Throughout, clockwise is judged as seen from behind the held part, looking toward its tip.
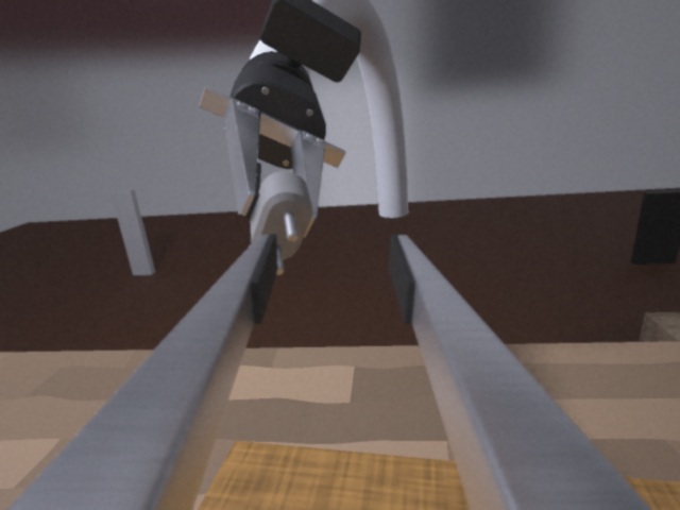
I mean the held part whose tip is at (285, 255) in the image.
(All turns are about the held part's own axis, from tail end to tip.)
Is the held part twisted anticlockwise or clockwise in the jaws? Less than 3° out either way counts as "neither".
Clockwise
